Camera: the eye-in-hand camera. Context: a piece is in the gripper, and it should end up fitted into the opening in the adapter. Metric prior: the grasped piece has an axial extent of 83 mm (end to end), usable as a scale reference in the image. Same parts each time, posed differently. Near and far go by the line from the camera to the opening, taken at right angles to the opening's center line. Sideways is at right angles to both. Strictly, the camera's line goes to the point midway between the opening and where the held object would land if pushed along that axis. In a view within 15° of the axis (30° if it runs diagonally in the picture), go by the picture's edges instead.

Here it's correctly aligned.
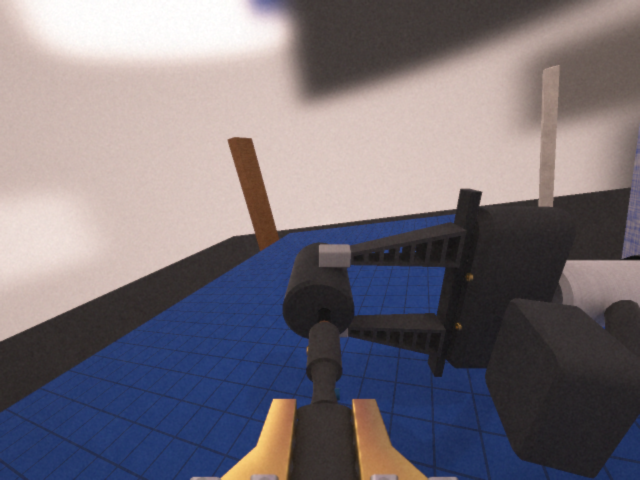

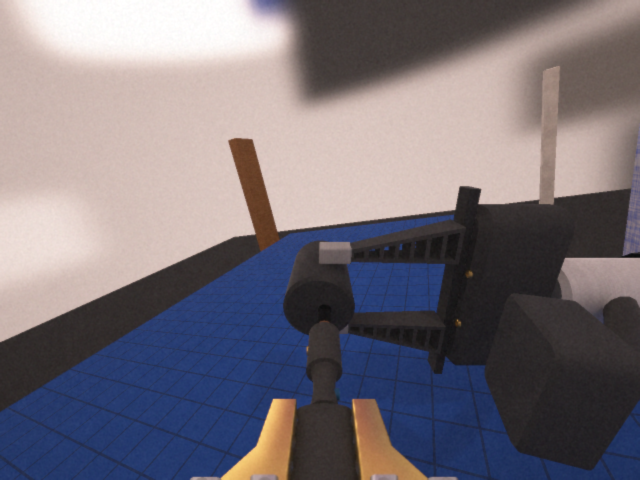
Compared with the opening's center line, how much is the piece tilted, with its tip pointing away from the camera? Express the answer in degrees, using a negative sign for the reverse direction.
0

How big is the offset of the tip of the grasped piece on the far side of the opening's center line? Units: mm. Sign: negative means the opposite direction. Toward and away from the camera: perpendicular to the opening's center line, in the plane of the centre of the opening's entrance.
1.3

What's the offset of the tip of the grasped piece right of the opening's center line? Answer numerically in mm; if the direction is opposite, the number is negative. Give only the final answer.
-0.3

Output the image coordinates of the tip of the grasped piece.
(324, 314)

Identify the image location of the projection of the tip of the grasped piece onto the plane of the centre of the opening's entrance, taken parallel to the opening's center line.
(324, 312)

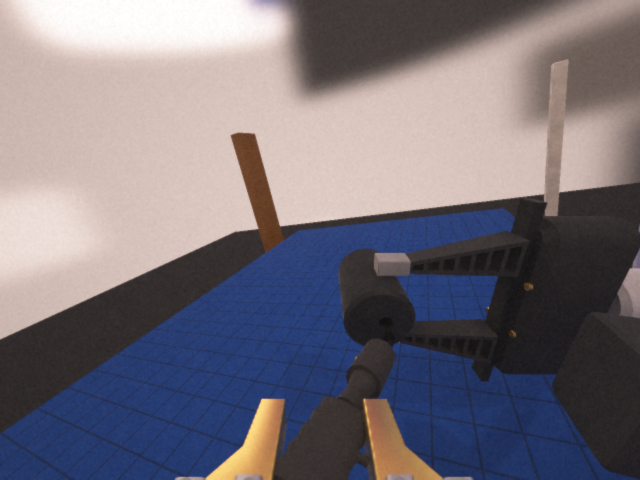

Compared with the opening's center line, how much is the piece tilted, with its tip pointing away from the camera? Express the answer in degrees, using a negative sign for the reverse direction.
22

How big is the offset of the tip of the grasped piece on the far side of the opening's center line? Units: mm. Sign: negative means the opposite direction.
2.8

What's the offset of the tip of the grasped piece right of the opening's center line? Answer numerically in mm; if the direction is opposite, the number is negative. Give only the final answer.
-1.0

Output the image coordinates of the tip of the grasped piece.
(389, 337)

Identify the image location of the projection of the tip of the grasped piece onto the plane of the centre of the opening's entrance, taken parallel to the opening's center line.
(385, 327)

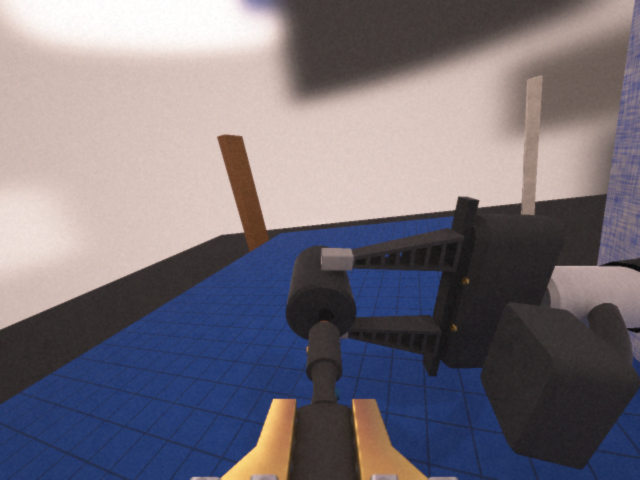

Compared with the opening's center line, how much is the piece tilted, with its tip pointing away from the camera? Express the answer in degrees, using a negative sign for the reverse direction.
0

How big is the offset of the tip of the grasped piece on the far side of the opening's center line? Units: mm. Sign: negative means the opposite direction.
-3.1

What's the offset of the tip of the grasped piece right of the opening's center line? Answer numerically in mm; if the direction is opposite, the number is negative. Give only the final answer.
-1.5

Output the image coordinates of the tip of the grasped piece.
(324, 314)

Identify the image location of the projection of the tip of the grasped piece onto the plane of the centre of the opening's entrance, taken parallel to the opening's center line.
(324, 311)

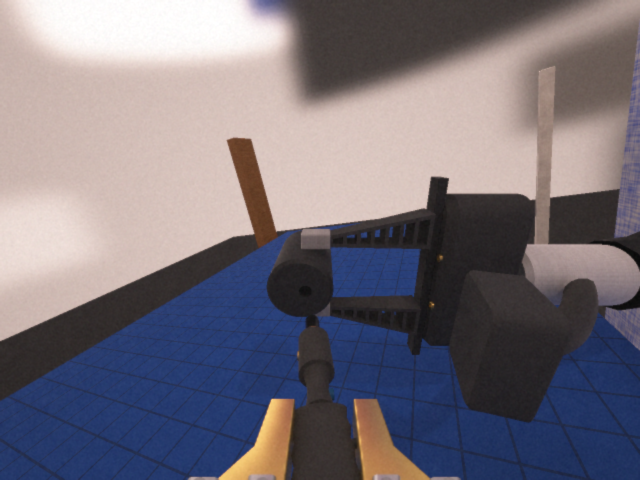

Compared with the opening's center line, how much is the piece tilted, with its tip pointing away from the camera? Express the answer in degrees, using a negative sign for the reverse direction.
4

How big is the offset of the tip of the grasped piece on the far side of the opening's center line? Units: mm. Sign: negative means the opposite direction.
8.9

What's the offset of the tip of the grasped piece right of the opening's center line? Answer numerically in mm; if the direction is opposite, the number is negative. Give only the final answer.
5.6

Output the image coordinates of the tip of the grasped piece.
(311, 320)

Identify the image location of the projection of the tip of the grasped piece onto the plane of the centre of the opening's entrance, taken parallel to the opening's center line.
(313, 304)

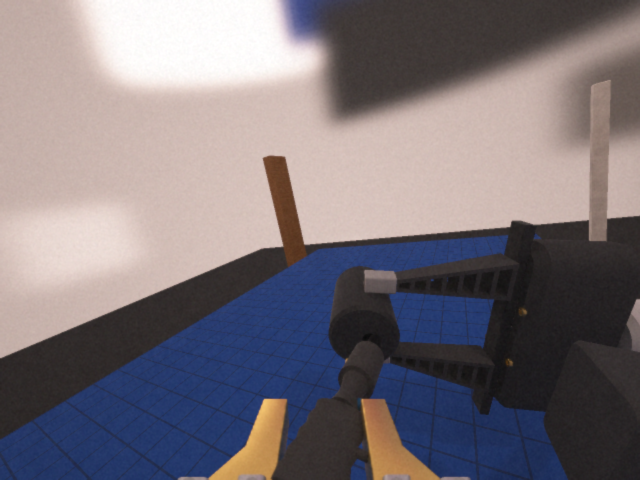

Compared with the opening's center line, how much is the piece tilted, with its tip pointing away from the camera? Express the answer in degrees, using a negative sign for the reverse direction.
13

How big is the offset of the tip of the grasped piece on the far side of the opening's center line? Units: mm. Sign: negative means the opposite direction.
-2.1

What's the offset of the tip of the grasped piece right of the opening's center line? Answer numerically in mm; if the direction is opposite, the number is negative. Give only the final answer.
3.4

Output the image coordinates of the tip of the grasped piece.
(375, 340)

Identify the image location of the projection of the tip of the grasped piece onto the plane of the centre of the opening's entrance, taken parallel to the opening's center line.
(375, 335)

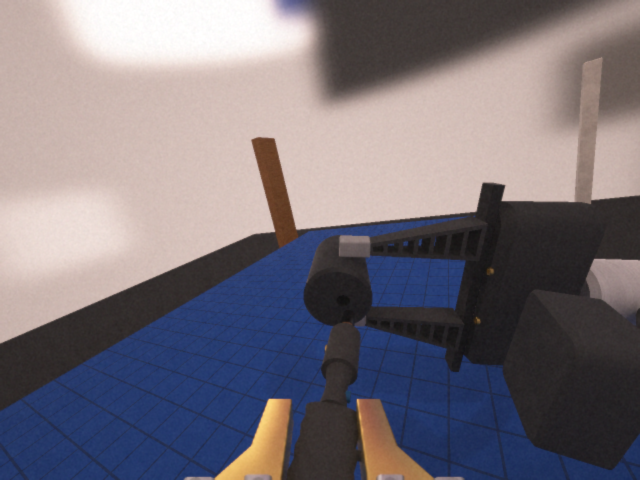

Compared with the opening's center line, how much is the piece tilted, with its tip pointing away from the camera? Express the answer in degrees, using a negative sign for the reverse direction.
0

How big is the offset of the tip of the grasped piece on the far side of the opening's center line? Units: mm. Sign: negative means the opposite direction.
3.4

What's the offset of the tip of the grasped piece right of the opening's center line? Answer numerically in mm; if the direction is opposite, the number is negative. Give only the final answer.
3.1

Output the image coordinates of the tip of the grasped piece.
(348, 315)

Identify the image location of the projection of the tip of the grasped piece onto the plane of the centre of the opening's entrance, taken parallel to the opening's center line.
(348, 306)

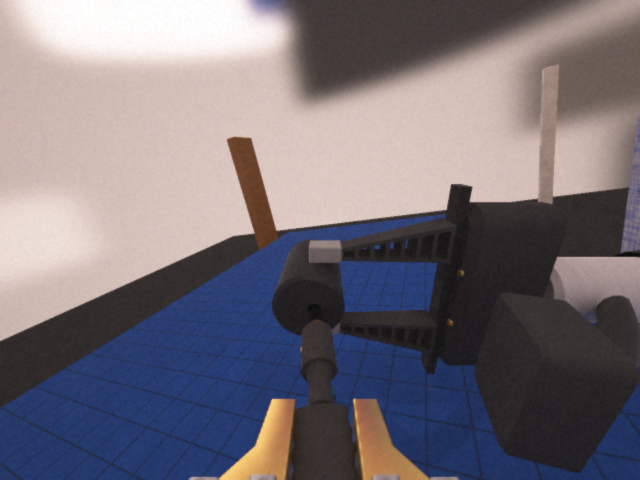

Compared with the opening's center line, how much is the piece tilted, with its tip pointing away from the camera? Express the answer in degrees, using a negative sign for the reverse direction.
-1

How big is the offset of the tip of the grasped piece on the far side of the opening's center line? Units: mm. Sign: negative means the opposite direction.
1.6

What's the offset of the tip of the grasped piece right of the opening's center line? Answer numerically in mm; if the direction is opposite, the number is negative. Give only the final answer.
1.2

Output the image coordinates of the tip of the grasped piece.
(316, 312)

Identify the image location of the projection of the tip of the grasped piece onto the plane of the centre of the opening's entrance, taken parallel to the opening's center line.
(316, 312)
